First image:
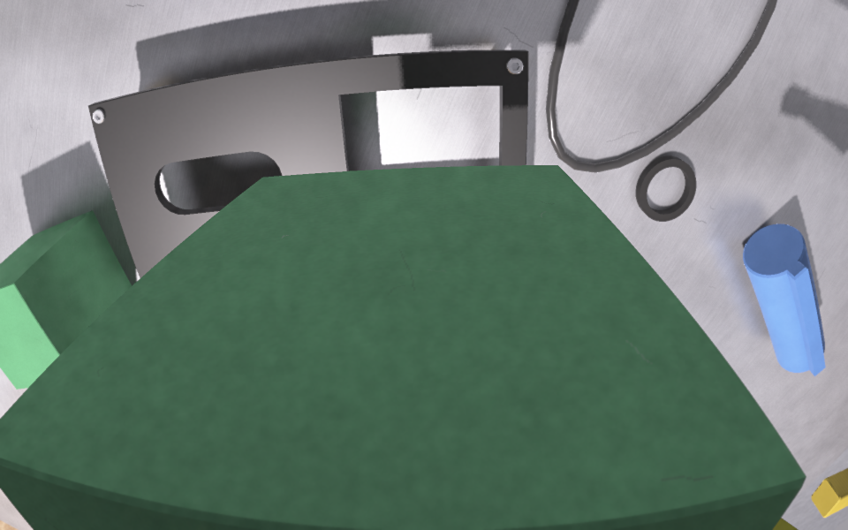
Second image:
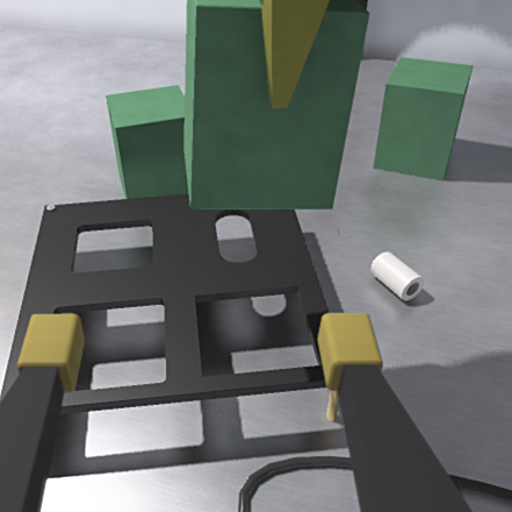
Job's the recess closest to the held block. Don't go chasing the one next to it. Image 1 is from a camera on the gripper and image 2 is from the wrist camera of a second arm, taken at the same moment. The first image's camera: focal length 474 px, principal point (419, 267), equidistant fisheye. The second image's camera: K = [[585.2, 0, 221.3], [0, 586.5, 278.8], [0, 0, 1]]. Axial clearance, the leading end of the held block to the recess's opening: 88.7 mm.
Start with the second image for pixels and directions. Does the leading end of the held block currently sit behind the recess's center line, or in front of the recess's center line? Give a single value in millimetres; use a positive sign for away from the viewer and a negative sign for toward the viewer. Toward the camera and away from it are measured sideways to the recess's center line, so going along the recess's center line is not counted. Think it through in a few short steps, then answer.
The second image: leading end at (252, 177), recess at (253, 327)
The first image: leading end at (415, 301), recess at (424, 165)
Let g be the gap along the axis, d the offset away from the second image's camera, and s the offset to the right in the second image
s ≈ -0.5 mm
In the second image it looks 66.4 mm out along the axis: 0.7 g + 0.72 d = 66.4
In the first image it looks -6.4 mm across the axis (right is positive): -0.97 d + 0.23 s = -6.4
Solving: g = 88.2 mm, d = 6.5 mm
Answer: 6.5
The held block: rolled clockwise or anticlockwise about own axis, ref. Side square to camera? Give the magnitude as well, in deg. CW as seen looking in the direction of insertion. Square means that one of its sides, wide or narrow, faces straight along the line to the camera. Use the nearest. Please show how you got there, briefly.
Across its leading end, its midline runs from (186, 176) to (316, 177)
Square to the camera, that would run from (187, 171) to (317, 183)
So it's rolled about 10° anticlockwise
Answer: Anticlockwise, 10 degrees
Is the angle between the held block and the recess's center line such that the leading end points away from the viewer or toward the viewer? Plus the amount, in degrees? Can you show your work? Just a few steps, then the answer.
If it were straight, the held block would be seen about 59° from end-on
It's seen about 64° from end-on
Its tail end leans 64 - 59 = 5° away from the viewer, so its leading end points toward the viewer
Answer: Toward, 5 degrees
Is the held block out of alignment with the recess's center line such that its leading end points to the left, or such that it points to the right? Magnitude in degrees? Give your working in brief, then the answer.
Leading end at (252, 177)
50 mm back along its center line: (263, 61)
If it were straight, that would be at (252, 65)
The difference has a component of 11.3 px to the right
At about 2.57 px/mm, that's 11.3 / 2.57 = 4.4 mm
Its tail end leans asin(4.4 / 50) = 5° that way, so its leading end points to the left
Answer: Left, 5 degrees
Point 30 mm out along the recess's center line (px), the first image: (429, 195)
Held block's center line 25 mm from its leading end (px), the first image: (407, 373)
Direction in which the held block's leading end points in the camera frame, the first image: [0.04, -0.43, 0.90]
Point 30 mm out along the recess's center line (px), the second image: (253, 285)
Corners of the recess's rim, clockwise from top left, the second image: (194, 295), (297, 285), (321, 365), (202, 376)
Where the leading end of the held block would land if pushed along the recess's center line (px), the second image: (252, 319)
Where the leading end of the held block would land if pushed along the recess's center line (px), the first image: (407, 165)
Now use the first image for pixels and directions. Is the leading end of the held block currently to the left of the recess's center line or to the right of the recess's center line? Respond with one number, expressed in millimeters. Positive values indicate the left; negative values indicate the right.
6.4
